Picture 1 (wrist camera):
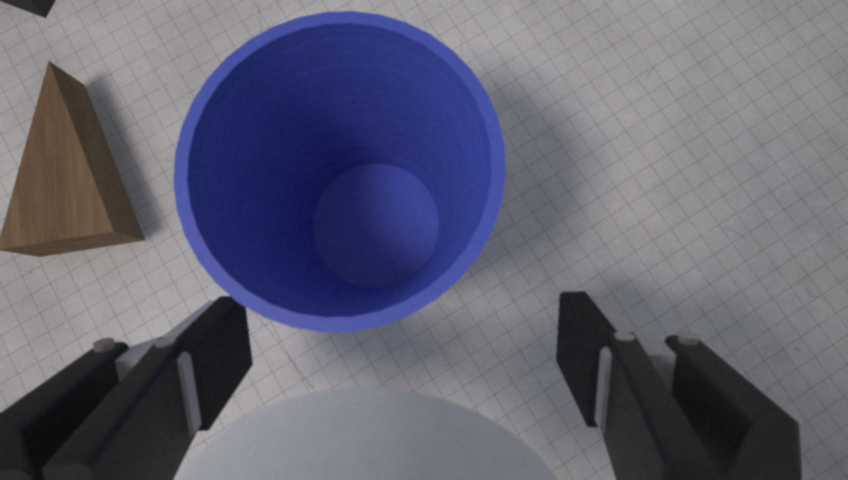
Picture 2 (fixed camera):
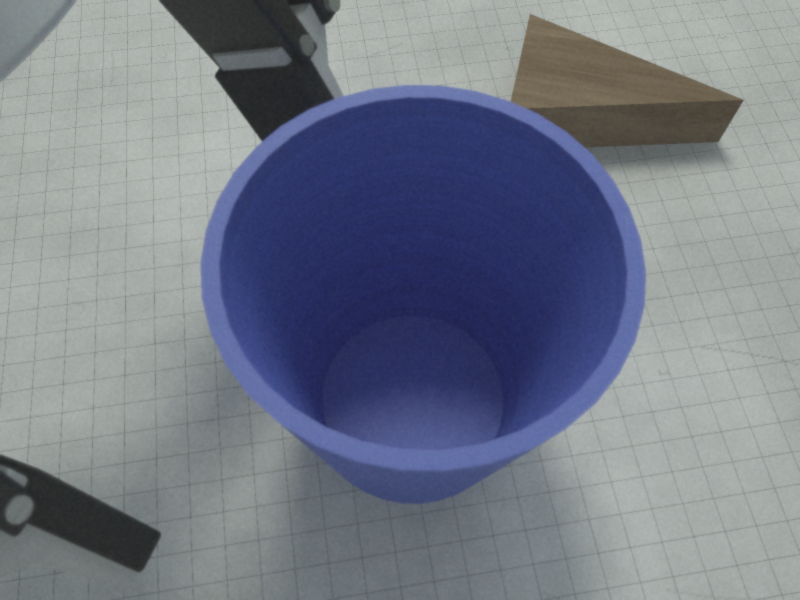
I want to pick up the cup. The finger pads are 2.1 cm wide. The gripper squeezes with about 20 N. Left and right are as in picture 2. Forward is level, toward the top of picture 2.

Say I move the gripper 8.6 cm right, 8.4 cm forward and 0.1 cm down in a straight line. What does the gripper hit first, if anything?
The cup
